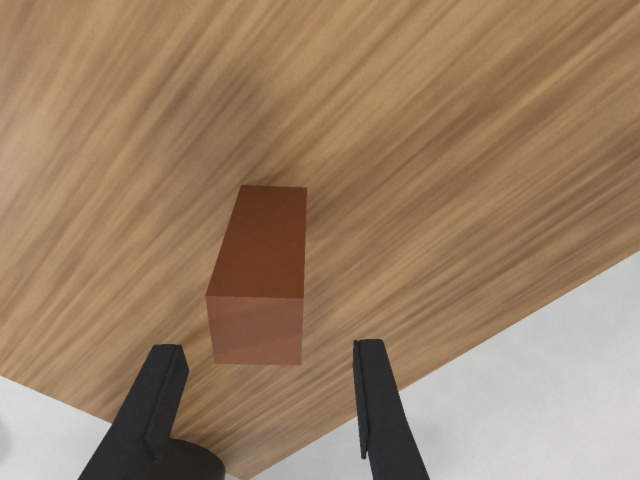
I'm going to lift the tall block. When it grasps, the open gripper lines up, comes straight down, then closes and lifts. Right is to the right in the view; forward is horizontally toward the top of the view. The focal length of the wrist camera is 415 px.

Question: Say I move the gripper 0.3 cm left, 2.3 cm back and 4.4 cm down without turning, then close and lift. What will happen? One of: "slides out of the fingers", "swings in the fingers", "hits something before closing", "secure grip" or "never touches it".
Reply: never touches it

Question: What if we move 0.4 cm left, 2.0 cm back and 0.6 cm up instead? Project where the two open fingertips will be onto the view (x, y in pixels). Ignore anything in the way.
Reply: [178, 424] and [336, 420]

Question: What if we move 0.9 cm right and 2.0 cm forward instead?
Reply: [209, 300] and [395, 295]
